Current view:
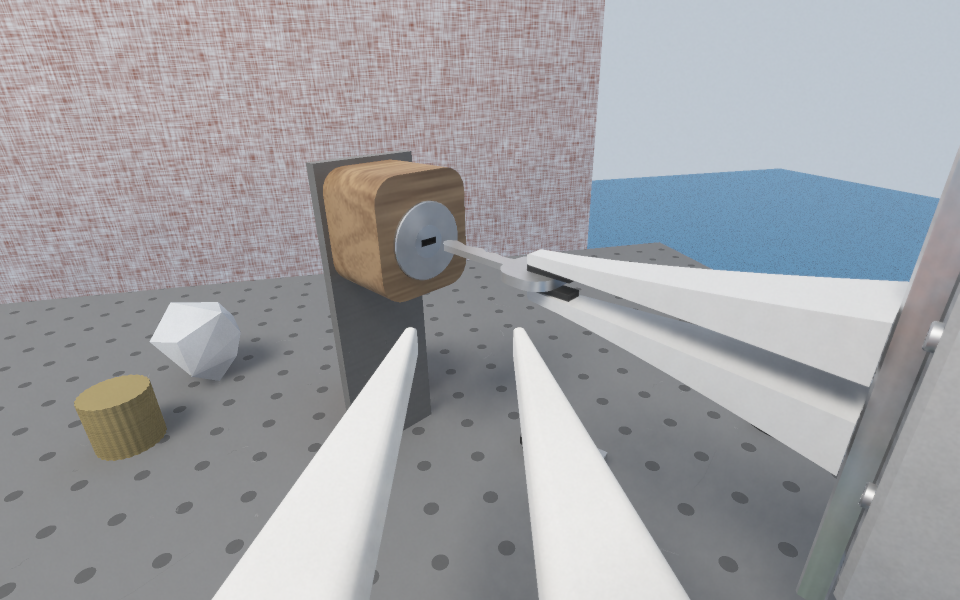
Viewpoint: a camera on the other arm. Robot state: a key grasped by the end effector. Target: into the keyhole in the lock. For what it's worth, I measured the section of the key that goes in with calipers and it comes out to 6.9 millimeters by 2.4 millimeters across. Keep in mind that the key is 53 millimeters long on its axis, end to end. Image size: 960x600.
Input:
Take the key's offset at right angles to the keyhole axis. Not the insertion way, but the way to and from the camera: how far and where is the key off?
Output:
1 mm too far from the camera
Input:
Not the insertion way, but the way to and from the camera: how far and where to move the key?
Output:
1 mm closer to the camera
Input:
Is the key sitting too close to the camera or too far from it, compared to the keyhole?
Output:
Too far
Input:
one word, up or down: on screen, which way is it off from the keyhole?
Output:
up
